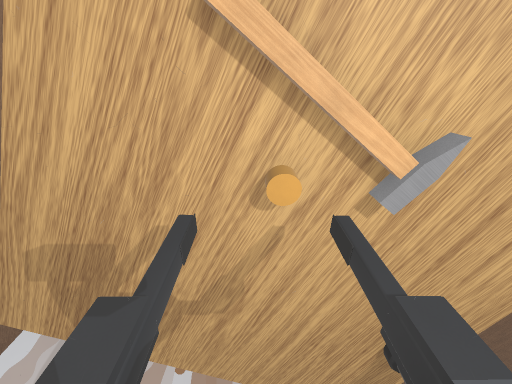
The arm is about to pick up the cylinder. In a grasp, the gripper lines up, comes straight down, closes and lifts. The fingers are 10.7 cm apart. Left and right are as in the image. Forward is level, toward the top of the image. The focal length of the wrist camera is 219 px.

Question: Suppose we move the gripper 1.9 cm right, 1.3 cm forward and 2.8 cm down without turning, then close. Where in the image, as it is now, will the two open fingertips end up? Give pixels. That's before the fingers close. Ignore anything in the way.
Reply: (224, 191) and (344, 192)

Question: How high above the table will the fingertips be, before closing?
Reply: 3.0 cm

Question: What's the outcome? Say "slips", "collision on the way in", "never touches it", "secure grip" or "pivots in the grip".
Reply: never touches it
